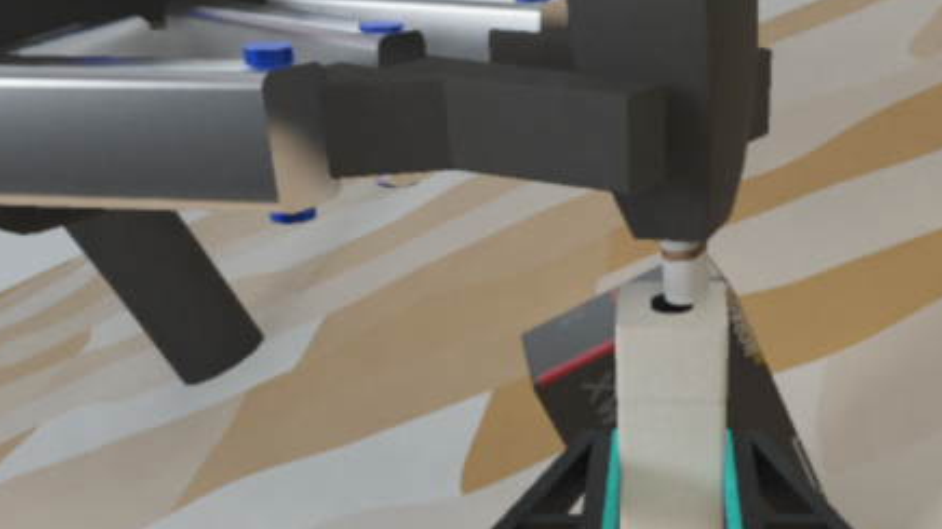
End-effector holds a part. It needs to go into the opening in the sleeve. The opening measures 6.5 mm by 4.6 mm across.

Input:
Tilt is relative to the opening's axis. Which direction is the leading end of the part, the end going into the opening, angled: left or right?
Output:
right
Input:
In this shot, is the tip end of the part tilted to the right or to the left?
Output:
It's tilted to the right.
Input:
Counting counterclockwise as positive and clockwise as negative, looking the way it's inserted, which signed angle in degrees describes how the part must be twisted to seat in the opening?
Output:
22°
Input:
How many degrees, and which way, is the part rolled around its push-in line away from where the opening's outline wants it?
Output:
22° clockwise.
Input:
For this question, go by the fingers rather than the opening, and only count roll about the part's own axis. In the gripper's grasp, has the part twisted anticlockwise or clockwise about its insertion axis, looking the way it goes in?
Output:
Anticlockwise
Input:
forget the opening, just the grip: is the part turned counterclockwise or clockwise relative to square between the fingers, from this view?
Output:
counterclockwise
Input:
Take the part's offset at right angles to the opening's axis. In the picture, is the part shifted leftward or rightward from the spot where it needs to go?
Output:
It's shifted rightward.
